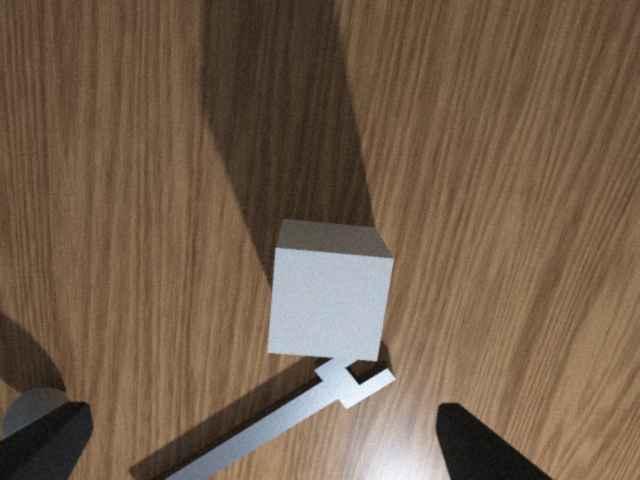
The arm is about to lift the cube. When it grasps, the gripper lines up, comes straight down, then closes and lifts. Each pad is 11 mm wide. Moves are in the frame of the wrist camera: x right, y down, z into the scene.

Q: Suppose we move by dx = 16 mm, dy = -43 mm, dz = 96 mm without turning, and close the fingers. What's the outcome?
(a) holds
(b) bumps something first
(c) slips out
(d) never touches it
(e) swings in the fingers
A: a

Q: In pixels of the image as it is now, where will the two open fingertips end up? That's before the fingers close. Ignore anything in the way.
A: (229, 251) and (415, 253)
